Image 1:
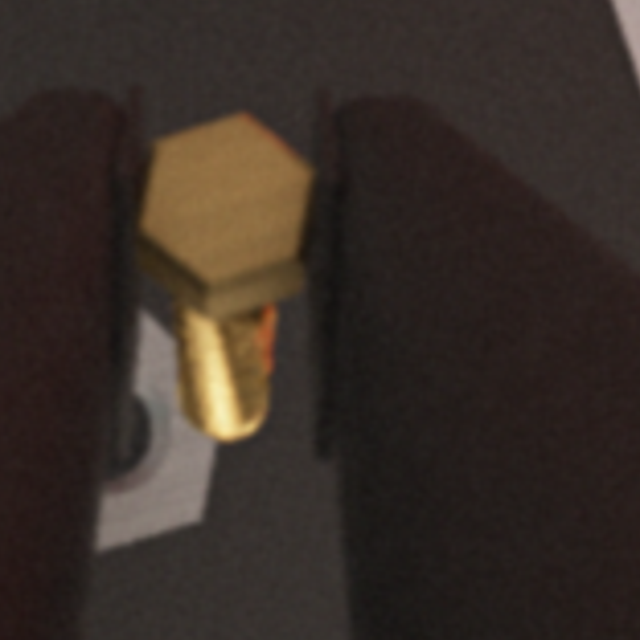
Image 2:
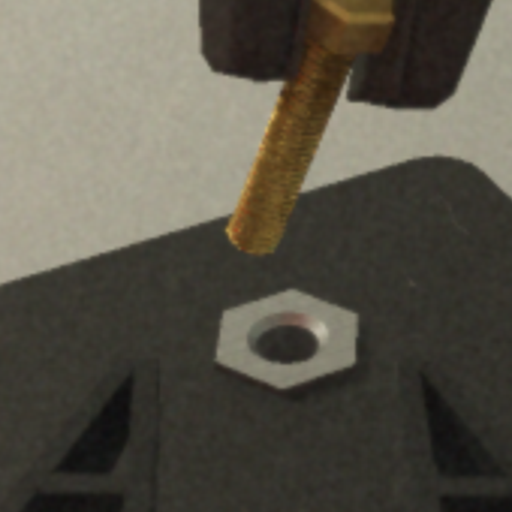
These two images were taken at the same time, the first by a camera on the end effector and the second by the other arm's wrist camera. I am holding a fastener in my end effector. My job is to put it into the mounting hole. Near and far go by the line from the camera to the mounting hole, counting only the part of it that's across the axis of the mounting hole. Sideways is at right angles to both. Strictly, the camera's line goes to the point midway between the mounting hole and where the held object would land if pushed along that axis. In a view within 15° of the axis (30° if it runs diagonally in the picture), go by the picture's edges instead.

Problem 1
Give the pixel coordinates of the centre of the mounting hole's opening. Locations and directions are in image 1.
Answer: (105, 426)

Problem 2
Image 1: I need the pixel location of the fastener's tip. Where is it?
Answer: (222, 396)

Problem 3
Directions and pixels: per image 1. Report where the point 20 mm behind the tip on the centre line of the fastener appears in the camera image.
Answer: (224, 290)

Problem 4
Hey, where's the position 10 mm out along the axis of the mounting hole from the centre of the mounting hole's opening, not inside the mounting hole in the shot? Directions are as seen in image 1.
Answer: (148, 402)

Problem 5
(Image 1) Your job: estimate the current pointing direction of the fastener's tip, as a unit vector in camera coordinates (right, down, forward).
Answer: [-0.02, 0.43, 0.90]

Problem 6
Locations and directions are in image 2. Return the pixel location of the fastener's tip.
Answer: (252, 237)

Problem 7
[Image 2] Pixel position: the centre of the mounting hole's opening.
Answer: (287, 337)

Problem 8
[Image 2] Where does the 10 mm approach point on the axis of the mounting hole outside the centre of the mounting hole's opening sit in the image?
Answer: (285, 268)

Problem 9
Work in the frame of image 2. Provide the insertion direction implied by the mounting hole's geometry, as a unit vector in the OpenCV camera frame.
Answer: [0.04, 0.75, 0.66]

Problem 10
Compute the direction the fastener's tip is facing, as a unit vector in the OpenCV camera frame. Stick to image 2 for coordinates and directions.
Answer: [-0.29, 0.65, 0.70]

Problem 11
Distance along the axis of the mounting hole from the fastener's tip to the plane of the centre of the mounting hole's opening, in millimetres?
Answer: 15 mm

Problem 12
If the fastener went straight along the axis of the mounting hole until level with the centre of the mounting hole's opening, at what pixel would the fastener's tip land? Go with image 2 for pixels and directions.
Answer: (257, 339)

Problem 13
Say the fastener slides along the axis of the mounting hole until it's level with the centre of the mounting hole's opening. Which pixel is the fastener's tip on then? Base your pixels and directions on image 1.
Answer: (155, 431)

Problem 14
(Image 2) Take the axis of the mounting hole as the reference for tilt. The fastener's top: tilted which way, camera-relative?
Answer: Toward the camera.

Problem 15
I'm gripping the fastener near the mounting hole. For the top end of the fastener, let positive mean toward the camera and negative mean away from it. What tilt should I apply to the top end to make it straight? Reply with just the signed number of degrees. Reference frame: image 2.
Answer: -6

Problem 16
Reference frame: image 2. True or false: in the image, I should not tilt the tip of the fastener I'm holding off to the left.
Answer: True

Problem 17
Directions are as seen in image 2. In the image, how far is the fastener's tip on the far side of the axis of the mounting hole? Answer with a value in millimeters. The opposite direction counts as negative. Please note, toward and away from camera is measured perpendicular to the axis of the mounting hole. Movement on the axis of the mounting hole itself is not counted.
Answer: 0
